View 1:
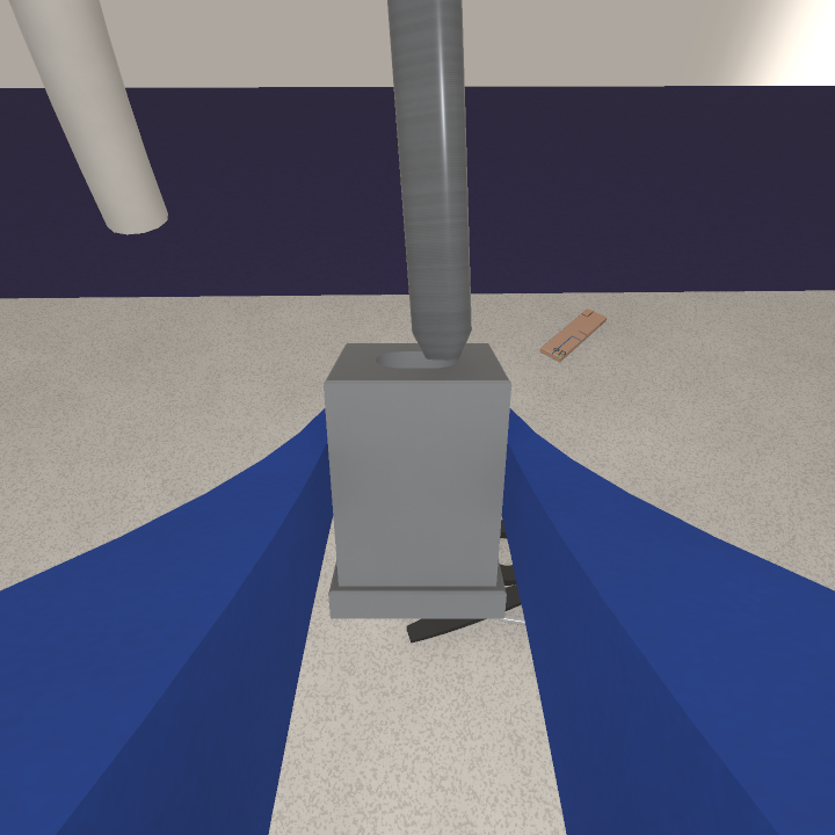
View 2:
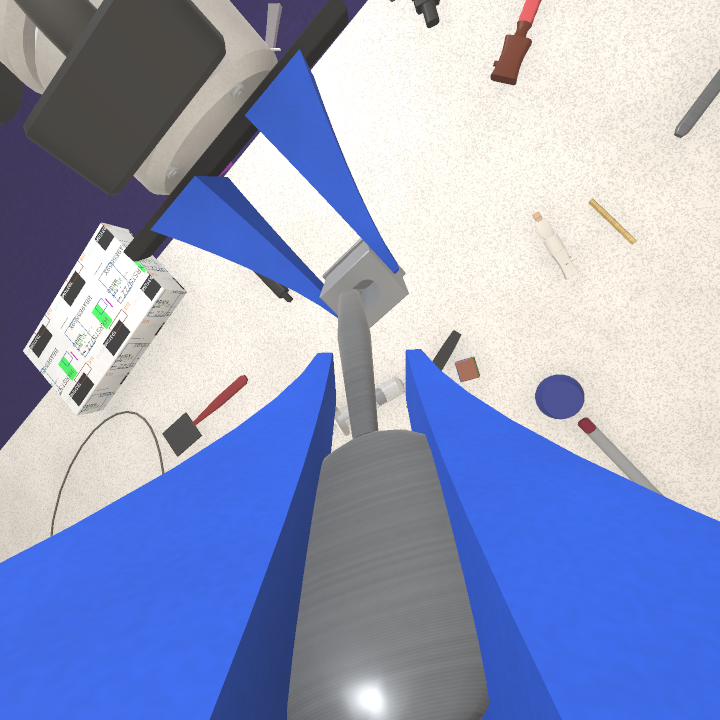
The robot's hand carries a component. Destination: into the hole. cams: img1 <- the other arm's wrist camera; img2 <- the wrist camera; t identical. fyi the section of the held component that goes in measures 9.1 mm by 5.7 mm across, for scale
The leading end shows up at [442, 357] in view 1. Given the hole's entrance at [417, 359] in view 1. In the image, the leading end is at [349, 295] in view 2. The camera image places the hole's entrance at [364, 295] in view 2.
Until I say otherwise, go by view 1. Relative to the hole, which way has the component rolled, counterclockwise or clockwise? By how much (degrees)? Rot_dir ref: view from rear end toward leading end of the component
clockwise, 23°

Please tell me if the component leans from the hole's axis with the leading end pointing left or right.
right

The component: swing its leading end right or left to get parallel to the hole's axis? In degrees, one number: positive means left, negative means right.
+4

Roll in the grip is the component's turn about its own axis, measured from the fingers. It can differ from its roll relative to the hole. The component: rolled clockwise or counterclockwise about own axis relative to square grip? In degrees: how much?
counterclockwise, 18°

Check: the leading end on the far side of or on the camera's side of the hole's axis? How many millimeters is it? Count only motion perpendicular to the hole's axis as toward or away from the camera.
camera's side, 4.1 mm

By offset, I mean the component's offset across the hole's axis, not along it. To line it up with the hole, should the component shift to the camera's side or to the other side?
the other side

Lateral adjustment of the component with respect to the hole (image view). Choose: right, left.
Left

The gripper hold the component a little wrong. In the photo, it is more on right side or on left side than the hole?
Right side
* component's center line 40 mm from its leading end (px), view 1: [426, 39]
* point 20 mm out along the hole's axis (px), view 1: [417, 226]
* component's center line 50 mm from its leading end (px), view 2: [353, 334]
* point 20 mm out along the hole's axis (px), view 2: [364, 310]
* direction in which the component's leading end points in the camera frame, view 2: [-0.05, -0.36, 0.93]
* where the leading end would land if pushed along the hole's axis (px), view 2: [349, 294]
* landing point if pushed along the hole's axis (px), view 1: [442, 366]
